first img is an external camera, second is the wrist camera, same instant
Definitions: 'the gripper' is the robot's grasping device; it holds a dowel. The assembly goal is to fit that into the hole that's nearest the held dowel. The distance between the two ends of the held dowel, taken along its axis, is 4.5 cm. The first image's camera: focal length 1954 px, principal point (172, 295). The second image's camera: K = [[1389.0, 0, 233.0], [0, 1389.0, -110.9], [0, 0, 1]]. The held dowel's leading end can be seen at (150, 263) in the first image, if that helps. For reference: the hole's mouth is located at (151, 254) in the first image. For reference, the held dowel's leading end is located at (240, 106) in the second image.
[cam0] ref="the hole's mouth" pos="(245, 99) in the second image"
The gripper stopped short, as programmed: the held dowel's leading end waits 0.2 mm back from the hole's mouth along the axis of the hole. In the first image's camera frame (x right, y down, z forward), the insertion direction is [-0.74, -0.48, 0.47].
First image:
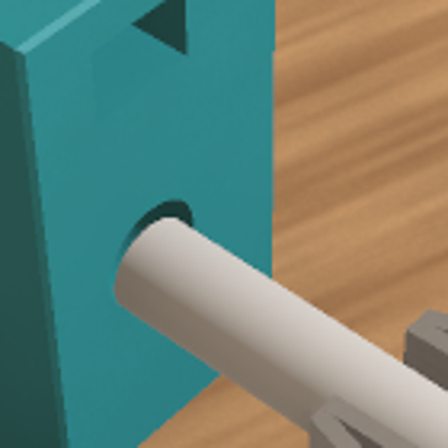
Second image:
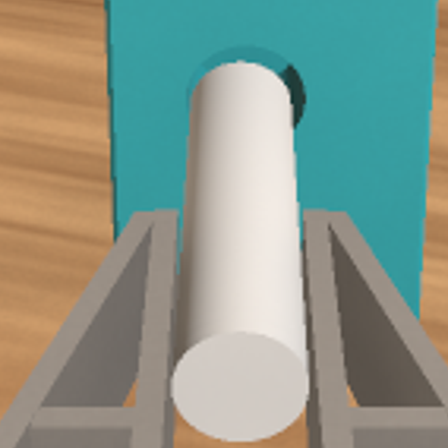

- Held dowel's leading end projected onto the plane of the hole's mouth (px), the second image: (240, 105)
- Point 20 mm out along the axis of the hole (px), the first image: (291, 344)
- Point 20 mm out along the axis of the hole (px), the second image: (247, 200)
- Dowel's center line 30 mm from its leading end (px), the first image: (362, 403)
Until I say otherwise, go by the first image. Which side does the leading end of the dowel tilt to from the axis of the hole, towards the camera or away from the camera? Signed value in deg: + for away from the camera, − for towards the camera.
0
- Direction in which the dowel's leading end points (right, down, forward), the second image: [0.01, -0.37, 0.93]
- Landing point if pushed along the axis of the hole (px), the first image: (148, 262)
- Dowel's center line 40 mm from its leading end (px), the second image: (240, 343)
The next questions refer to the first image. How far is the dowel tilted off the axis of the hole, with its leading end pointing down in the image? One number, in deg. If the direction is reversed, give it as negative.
0
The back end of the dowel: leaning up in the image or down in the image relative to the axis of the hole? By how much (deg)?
0 degrees
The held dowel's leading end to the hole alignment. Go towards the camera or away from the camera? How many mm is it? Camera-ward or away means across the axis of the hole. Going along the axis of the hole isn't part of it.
Towards, 0.4 mm
